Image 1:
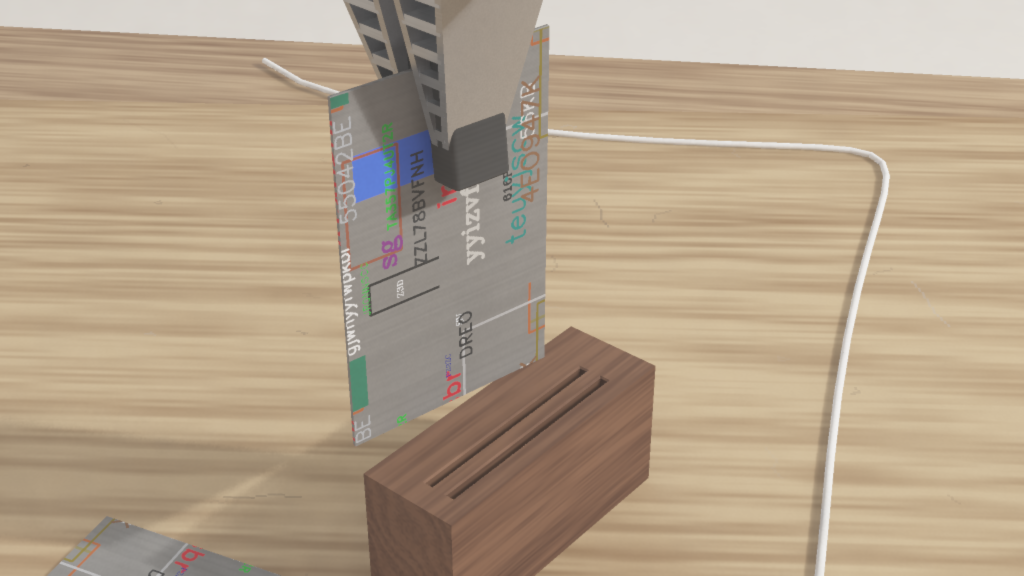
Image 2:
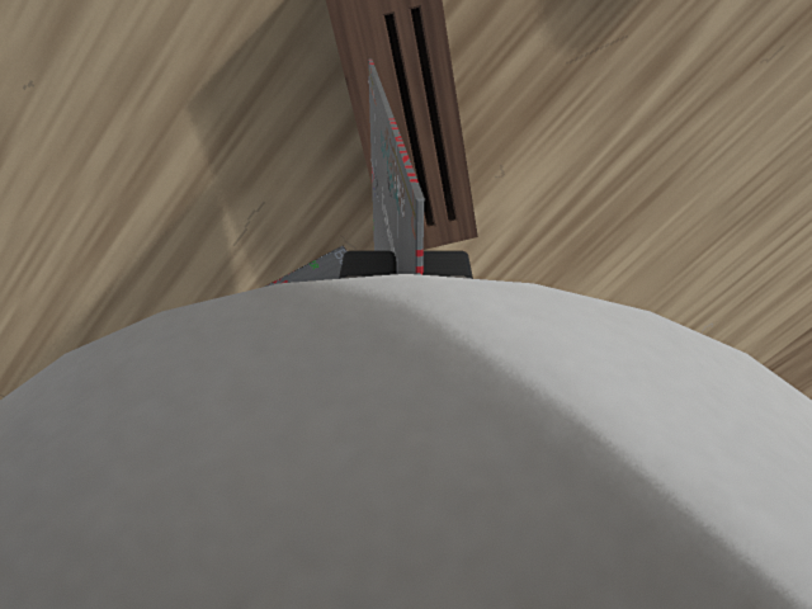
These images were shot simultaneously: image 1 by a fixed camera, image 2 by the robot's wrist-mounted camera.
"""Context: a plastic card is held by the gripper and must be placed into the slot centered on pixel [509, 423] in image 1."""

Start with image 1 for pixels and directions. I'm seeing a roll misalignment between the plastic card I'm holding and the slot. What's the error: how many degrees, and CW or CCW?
12° CW
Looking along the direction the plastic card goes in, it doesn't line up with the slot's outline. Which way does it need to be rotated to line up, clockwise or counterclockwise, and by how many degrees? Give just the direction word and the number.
counterclockwise 12
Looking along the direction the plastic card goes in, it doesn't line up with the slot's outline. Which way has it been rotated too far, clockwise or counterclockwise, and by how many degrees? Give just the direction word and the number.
clockwise 12
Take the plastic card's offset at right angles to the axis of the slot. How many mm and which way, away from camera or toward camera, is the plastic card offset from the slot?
3.2 mm away from the camera.
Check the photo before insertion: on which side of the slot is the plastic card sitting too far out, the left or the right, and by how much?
The left, 13.1 mm
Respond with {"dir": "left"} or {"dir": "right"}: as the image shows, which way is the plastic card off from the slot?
{"dir": "left"}
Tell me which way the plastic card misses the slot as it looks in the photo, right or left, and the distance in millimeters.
Left, 13.1 millimeters
